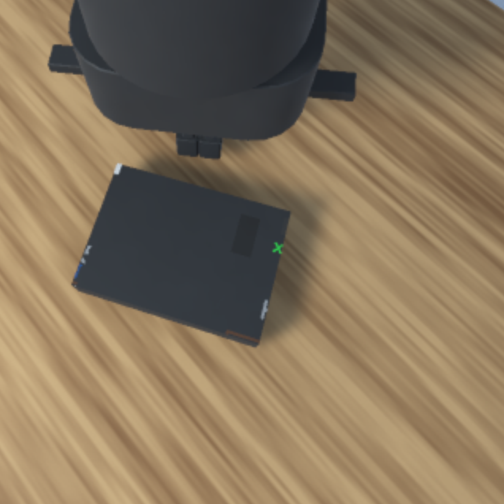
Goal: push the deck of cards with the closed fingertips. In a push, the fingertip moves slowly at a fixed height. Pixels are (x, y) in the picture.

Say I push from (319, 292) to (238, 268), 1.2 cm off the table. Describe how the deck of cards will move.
It slides along with almost no turn.
